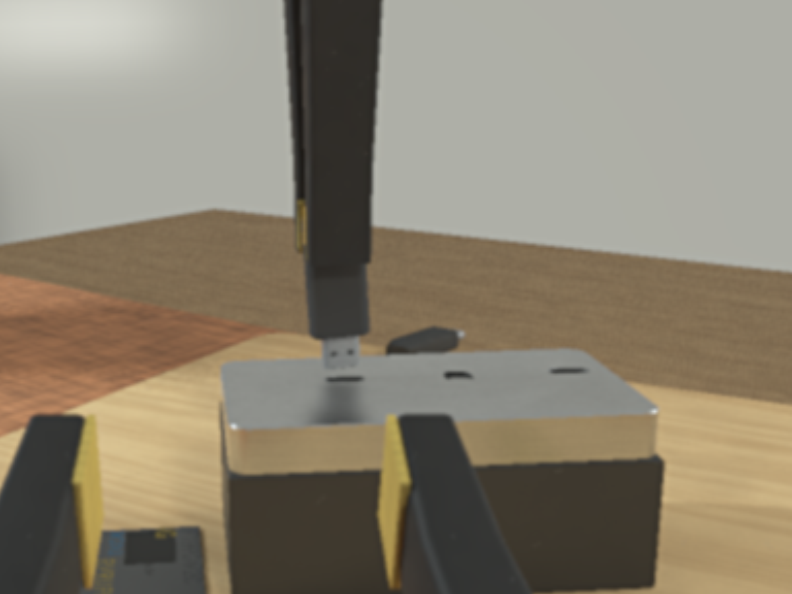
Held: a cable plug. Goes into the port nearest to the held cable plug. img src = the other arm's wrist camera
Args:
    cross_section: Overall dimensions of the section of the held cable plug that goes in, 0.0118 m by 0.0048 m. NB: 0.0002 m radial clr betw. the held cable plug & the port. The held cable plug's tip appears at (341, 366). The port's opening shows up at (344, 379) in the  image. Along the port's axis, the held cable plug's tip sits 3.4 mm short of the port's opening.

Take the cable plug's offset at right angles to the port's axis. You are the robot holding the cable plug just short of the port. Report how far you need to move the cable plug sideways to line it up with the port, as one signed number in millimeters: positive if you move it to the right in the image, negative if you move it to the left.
+1 mm
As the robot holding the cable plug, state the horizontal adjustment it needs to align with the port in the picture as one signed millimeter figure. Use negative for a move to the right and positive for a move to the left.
-1 mm
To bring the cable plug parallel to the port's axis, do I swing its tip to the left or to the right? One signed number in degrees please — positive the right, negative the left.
-4
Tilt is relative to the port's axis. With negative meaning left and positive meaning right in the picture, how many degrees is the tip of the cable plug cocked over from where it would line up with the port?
4°
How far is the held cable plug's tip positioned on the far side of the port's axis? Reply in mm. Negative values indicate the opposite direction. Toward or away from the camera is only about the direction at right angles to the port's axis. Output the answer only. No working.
3
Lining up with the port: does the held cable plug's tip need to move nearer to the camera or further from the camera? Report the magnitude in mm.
3 mm nearer
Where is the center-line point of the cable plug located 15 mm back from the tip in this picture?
(338, 318)
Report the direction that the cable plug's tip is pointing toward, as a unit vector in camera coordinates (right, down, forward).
[0.08, 0.96, 0.25]
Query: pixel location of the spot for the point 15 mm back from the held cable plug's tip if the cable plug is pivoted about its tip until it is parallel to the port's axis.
(341, 318)
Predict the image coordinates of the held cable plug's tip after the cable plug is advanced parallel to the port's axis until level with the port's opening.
(341, 376)
